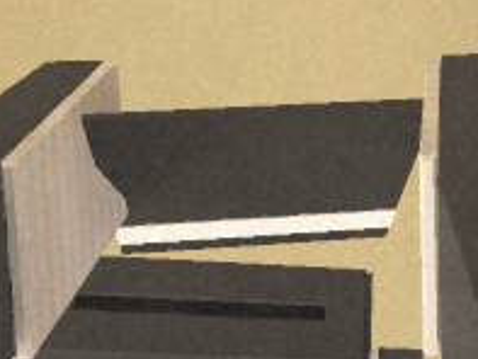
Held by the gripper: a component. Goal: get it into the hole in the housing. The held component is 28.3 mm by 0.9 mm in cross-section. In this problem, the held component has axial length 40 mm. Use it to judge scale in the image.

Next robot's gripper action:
Swing the component's rear end 4.9° further from the camera, pivoting on its leading end. Roll it 6.8° clockwise, as seen from its rear end. Shift the component 5.7 mm to the left and 2.4 mm nearer to the camera. Then slide it straight in.
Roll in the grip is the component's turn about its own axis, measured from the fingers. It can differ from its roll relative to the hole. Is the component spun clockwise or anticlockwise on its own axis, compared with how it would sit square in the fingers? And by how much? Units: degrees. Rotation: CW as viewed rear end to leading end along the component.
5.6° anticlockwise
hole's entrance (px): [202, 306]
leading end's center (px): [256, 241]
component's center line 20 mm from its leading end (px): [259, 184]
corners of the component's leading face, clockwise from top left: [125, 245], [382, 228], [383, 237], [125, 254]
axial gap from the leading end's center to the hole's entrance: 15.2 mm
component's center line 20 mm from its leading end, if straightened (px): [264, 167]
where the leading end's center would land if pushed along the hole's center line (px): [252, 286]
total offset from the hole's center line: 6.2 mm
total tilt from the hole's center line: 5.1°
